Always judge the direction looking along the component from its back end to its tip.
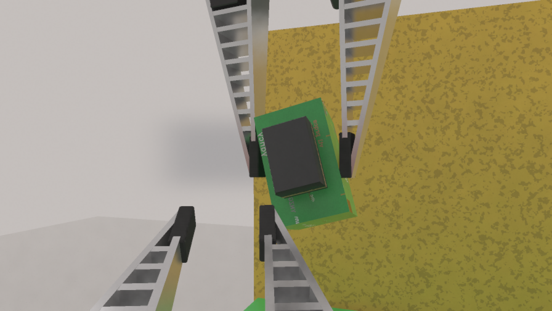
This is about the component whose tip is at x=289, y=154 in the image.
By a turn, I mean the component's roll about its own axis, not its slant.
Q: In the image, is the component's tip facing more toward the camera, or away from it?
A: Toward
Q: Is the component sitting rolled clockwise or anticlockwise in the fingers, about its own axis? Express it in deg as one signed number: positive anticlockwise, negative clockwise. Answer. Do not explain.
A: -16
